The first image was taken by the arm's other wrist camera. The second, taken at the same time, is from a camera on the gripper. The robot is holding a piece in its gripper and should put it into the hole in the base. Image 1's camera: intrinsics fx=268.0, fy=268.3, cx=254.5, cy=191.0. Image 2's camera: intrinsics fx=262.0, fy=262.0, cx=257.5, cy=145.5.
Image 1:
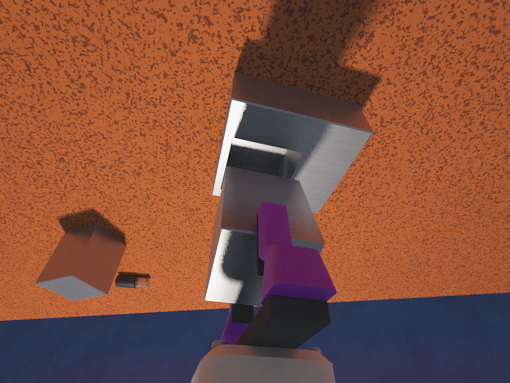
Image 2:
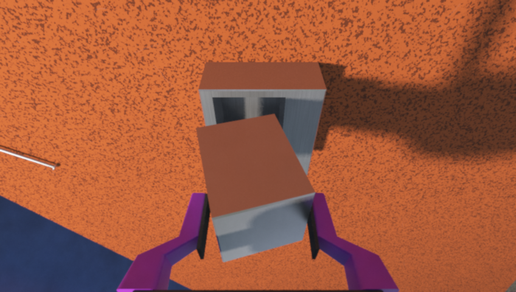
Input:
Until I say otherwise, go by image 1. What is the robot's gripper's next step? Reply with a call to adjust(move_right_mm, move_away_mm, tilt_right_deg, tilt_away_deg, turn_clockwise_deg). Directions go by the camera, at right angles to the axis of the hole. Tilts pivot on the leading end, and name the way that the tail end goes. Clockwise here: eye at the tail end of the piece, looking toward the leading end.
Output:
adjust(2.9, -5.9, -3, 15, 0)

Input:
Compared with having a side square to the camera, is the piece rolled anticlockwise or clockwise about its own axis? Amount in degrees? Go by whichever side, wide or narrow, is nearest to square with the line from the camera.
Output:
clockwise, 18°
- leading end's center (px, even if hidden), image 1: (254, 203)
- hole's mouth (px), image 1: (258, 172)
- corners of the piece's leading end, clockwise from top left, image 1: (227, 166), (297, 180), (277, 235), (214, 225)
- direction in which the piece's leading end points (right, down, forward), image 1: [-0.05, -0.51, 0.86]
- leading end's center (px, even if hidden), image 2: (238, 147)
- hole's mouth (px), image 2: (249, 124)
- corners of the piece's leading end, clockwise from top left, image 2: (197, 127), (272, 114), (270, 163), (208, 177)
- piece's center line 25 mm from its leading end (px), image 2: (248, 179)
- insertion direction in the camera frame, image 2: [0.00, -0.72, 0.69]
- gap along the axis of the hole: 22 mm
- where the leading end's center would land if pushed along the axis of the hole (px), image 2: (240, 123)
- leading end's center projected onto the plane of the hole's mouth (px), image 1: (254, 178)
